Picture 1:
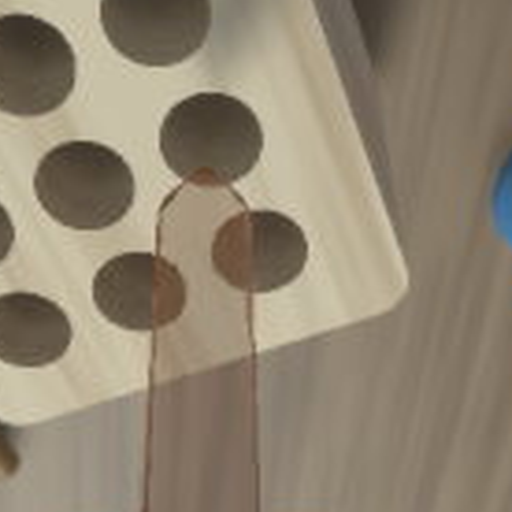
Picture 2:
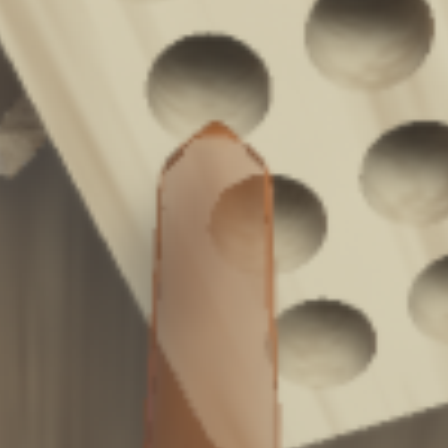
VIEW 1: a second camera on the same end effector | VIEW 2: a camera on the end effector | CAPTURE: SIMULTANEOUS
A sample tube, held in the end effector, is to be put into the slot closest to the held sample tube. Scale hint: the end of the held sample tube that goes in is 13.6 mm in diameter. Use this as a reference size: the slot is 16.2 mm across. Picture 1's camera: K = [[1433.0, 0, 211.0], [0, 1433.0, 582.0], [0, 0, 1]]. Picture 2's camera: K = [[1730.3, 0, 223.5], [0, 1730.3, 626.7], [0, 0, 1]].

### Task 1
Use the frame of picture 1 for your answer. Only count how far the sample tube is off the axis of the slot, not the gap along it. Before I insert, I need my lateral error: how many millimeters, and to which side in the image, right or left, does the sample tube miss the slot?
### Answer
0.9 mm, left
